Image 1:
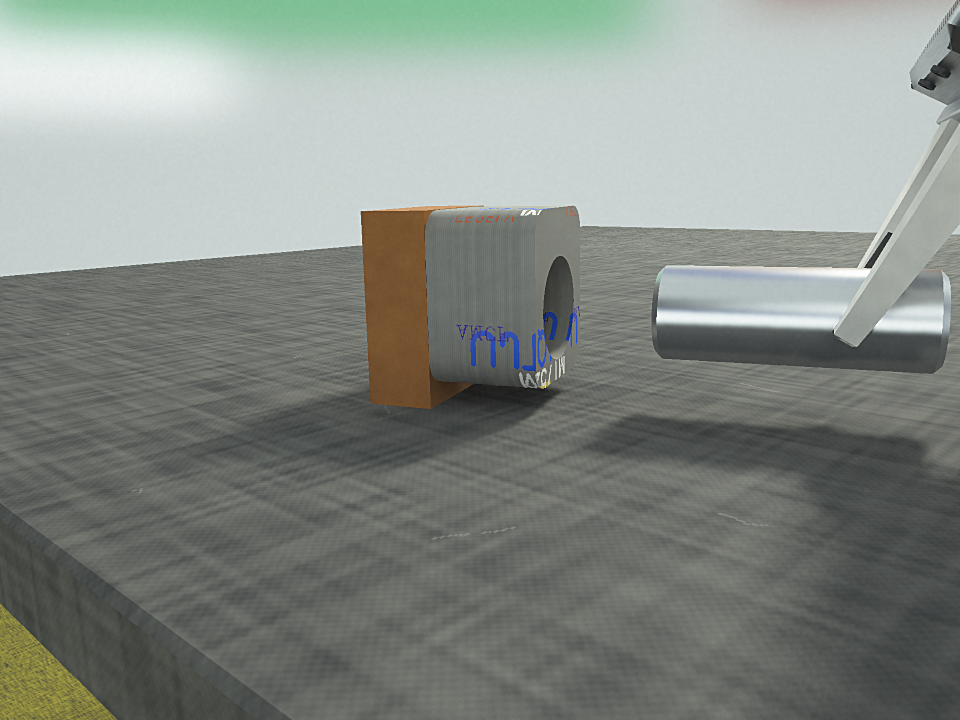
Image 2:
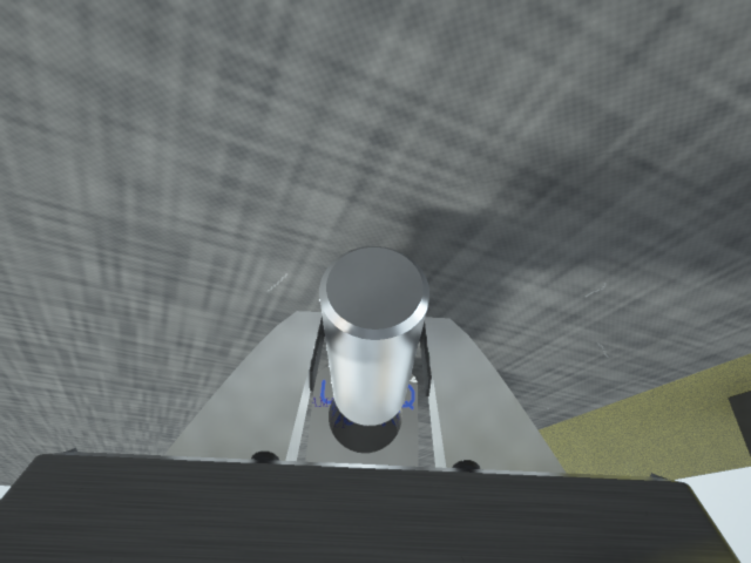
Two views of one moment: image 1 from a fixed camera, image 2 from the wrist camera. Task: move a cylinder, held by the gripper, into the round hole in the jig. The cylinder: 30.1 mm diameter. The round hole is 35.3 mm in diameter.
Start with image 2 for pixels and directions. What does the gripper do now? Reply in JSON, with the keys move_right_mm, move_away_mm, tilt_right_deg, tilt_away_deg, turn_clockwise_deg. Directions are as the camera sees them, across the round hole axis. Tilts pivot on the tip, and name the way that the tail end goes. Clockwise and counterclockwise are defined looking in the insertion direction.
{"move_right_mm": -1.4, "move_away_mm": 0.1, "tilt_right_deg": 0, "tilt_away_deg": 0, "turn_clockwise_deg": 0}
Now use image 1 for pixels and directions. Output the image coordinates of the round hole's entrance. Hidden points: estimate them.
(559, 307)
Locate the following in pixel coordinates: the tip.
(659, 311)
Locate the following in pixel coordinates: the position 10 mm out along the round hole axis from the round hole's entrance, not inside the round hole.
(587, 308)
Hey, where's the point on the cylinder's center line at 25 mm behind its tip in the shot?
(739, 314)
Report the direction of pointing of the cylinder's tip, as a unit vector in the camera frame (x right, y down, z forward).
[-0.92, -0.06, 0.38]
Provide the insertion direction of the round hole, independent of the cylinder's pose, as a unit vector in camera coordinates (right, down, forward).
[-0.92, -0.06, 0.38]
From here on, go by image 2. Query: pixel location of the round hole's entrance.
(365, 414)
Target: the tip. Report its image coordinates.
(369, 390)
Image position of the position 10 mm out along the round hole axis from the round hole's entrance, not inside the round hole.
(365, 408)
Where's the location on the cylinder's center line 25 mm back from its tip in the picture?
(370, 367)
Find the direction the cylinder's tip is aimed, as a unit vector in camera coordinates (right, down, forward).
[-0.04, 0.54, 0.84]
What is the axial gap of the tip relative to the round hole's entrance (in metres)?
0.0341
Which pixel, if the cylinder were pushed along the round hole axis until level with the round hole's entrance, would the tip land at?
(368, 415)
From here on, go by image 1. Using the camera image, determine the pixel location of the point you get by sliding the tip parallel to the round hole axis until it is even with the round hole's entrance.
(558, 308)
